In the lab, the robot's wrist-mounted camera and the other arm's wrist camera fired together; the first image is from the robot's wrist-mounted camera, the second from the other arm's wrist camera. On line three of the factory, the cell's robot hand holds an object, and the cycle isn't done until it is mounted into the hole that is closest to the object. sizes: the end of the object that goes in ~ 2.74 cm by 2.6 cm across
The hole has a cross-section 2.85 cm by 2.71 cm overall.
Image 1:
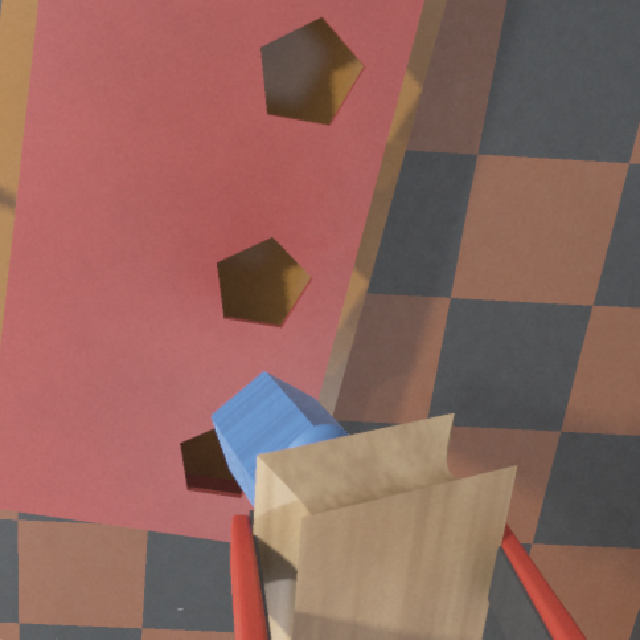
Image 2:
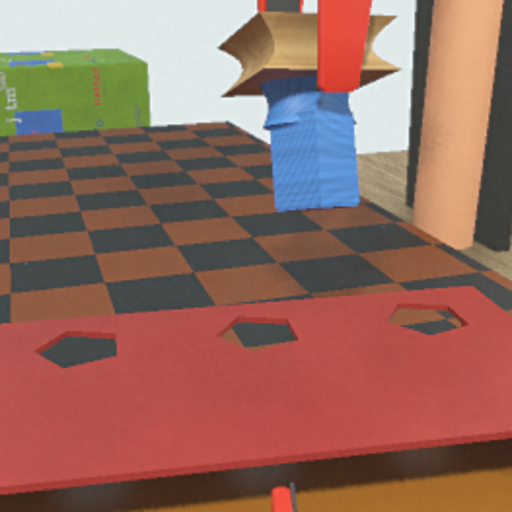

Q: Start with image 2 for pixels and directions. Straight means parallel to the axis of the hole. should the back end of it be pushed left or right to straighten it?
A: right
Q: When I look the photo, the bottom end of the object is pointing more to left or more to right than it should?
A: right
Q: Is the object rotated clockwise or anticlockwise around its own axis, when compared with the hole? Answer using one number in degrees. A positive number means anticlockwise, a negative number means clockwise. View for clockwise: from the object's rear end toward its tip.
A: 10
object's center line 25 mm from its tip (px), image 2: [310, 133]
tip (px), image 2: [316, 209]
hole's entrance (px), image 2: [258, 331]
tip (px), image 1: [260, 420]
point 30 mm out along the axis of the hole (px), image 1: [275, 327]
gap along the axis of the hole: 42.9 mm
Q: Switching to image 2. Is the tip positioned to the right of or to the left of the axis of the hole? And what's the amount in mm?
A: 19.2 mm right
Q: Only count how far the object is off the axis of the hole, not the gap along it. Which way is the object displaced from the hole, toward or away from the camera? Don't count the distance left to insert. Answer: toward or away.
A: away
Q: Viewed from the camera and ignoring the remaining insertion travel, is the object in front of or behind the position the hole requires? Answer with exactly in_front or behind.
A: behind
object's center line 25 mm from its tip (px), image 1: [309, 482]
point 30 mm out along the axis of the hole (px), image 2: [257, 249]
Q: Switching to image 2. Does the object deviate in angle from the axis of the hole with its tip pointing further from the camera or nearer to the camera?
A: nearer
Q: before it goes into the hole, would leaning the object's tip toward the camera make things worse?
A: yes
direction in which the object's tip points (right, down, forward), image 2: [0.07, 1.00, -0.01]
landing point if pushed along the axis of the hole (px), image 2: [314, 328]
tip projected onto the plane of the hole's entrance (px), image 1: [244, 345]
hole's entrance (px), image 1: [261, 285]
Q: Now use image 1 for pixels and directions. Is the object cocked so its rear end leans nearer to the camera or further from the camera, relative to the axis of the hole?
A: further
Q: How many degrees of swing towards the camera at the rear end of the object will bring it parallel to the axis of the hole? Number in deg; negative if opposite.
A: 8
